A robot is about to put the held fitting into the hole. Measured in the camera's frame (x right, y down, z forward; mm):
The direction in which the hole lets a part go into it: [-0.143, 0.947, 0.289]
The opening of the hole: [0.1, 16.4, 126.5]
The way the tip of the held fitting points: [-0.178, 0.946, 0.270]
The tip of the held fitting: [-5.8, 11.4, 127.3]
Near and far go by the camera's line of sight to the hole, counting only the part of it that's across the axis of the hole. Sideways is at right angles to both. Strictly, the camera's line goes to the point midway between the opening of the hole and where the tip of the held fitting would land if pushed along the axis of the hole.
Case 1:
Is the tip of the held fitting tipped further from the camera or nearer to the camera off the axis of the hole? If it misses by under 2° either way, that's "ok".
ok
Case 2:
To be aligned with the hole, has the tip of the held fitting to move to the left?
No
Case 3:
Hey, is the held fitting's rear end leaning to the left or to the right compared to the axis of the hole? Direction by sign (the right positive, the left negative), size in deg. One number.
2
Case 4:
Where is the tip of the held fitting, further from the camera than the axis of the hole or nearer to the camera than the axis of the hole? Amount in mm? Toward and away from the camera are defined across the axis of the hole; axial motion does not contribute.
Further, 2 mm
